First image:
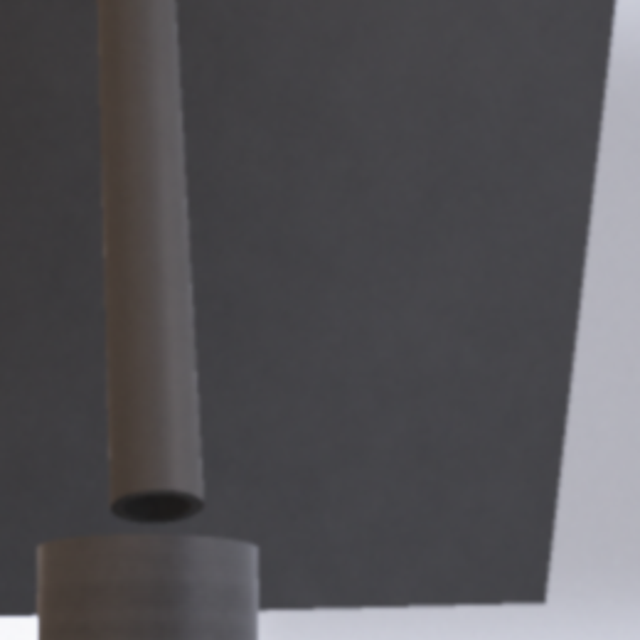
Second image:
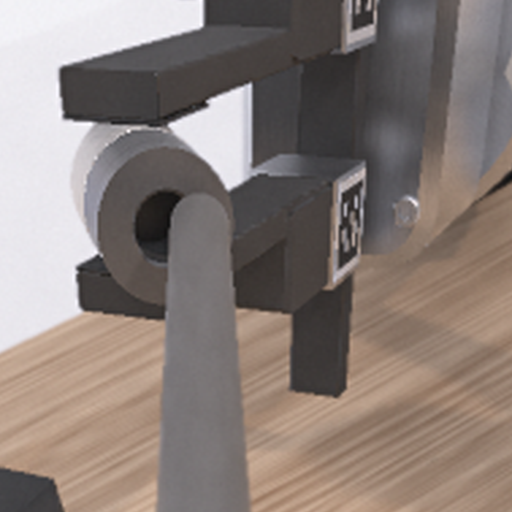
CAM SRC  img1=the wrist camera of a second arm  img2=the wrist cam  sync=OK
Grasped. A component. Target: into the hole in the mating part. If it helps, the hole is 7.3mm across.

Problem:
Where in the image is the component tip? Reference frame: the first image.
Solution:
(157, 507)
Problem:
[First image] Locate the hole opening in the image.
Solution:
(148, 549)
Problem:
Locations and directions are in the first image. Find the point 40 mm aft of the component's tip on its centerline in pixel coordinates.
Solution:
(138, 58)
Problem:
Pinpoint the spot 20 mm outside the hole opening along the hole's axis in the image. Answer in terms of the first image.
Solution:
(149, 287)
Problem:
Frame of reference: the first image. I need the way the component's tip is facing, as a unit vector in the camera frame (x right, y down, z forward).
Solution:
[0.03, 0.92, -0.39]
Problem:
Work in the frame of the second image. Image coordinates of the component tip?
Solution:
(199, 226)
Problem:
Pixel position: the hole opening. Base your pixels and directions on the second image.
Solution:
(166, 228)
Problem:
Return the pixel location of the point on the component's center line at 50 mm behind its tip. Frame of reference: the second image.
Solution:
(202, 408)
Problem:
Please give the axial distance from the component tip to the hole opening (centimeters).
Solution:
0.26 cm
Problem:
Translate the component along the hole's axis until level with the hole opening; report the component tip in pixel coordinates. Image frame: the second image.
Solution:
(194, 221)
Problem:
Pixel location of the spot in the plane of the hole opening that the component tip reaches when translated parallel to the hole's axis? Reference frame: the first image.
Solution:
(156, 543)
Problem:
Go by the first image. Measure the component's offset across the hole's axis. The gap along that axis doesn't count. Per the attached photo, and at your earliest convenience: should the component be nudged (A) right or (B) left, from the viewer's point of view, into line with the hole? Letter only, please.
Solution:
B
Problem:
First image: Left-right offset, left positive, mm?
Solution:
-0.6 mm
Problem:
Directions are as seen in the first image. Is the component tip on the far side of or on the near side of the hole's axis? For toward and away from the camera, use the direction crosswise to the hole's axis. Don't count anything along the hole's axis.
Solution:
Near side
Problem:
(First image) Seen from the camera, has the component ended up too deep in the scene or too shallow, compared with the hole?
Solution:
Too shallow
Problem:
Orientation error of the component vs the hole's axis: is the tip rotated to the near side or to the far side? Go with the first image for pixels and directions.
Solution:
Near side
